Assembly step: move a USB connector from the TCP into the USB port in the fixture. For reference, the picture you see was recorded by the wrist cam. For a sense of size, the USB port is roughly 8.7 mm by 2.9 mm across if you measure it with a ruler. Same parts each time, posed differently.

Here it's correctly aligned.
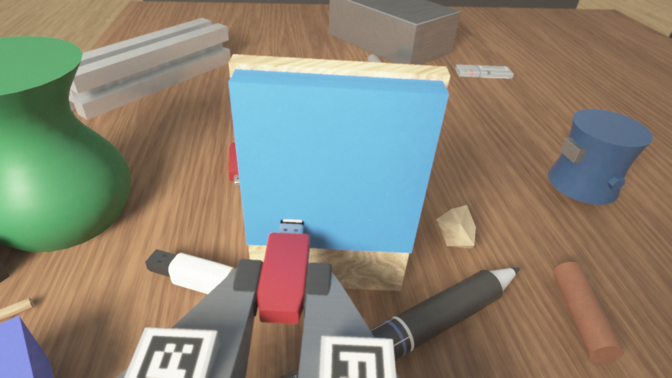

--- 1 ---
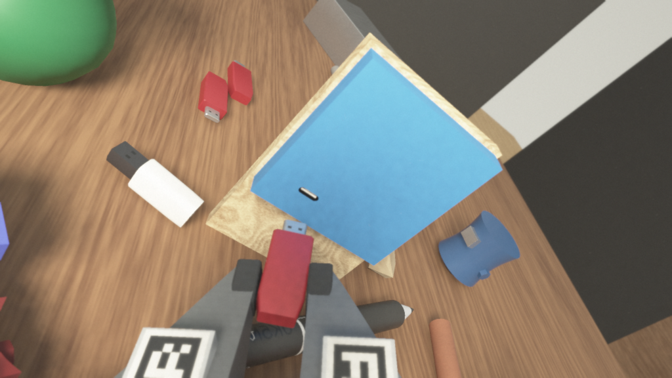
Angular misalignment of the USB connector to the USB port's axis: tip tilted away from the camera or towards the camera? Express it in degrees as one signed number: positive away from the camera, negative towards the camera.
-5.4

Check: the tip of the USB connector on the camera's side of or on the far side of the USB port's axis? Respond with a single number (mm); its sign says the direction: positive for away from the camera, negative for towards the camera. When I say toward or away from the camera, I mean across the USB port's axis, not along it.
4.0

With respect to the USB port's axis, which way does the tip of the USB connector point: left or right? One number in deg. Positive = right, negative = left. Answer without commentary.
3.3

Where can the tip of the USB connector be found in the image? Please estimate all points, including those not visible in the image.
(295, 223)

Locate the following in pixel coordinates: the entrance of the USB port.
(308, 194)

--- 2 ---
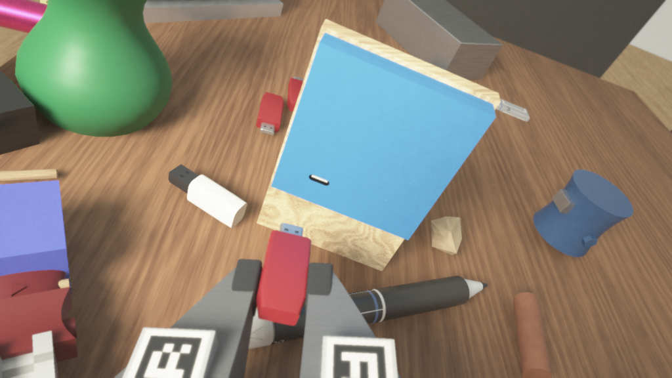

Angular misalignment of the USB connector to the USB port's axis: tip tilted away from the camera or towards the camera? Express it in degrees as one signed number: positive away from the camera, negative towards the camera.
4.4

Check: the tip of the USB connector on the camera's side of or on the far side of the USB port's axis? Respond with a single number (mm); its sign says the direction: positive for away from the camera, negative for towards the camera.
2.5

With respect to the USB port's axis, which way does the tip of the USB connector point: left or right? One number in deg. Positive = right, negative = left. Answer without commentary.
-8.5

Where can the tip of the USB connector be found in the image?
(291, 226)

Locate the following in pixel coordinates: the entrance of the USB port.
(319, 180)

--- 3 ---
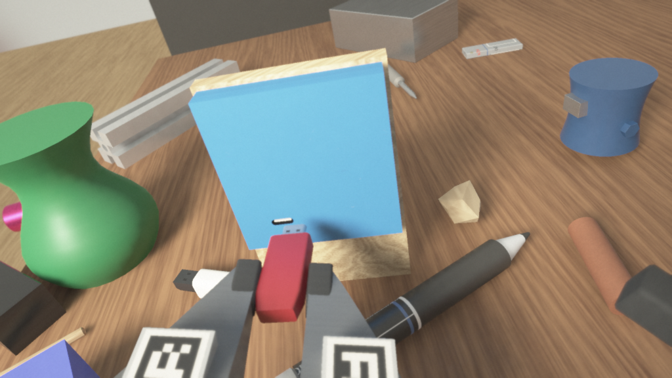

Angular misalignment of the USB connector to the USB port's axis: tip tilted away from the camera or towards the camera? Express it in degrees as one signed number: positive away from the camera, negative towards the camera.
-1.0

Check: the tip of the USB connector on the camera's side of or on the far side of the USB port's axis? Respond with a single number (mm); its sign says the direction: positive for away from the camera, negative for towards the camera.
-7.8

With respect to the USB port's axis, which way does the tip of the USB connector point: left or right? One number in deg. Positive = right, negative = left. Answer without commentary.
2.3

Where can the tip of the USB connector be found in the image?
(295, 226)

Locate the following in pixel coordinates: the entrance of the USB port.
(282, 221)

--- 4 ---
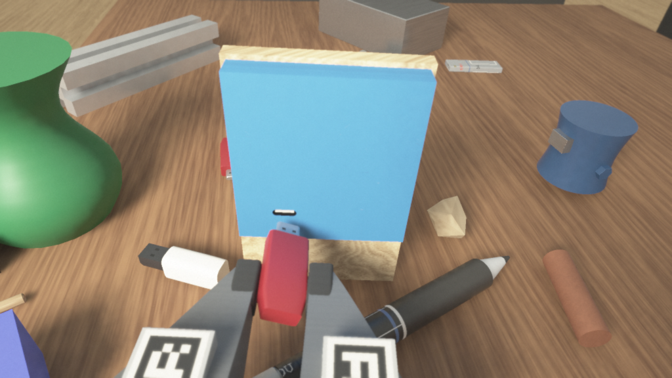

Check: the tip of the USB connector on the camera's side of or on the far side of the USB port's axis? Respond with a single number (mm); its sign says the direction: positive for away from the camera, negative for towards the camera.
1.4

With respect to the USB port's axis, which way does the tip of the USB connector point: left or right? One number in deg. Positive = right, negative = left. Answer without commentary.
-1.5

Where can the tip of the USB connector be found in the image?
(288, 225)

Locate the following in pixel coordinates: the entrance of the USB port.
(284, 212)

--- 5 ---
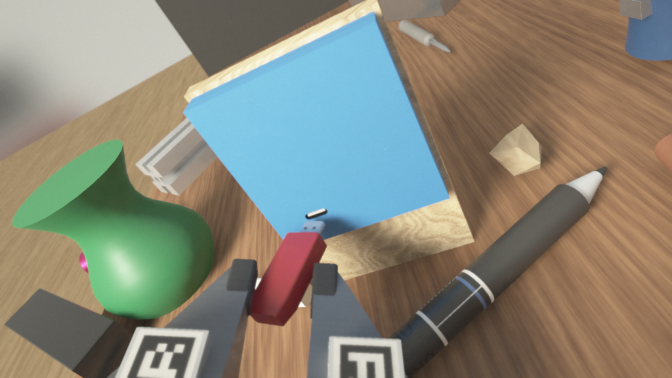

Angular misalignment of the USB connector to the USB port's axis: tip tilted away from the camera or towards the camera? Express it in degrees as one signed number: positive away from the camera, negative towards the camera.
-11.4

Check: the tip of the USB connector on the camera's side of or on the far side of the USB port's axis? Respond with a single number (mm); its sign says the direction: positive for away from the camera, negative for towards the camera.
0.0

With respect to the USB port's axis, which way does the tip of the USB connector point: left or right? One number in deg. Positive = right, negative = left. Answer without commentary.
18.9

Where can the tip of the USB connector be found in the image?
(315, 223)

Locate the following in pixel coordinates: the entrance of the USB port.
(316, 214)

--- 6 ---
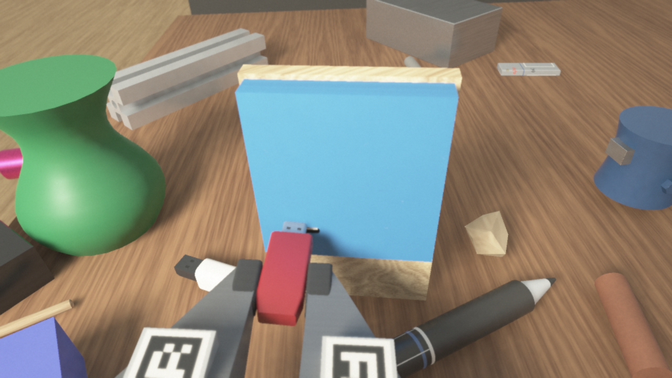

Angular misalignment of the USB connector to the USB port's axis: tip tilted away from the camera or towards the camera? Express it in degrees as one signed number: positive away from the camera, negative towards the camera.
-2.9

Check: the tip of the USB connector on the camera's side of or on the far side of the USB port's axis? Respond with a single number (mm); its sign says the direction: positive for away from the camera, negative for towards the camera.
-1.8

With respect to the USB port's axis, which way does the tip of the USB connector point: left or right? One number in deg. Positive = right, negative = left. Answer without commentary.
-2.6

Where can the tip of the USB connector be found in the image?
(295, 223)

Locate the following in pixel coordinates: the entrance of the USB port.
(307, 230)

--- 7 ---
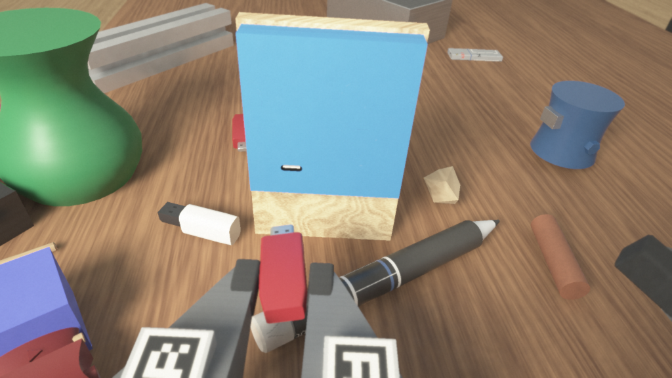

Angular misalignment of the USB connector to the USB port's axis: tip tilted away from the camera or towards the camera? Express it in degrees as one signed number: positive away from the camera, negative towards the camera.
3.8

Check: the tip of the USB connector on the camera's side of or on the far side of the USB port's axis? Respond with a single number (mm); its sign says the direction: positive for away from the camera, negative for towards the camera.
5.0

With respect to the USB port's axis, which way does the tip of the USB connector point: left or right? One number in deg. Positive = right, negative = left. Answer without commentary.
-7.2

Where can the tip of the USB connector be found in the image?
(282, 227)

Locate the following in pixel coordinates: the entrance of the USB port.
(291, 168)
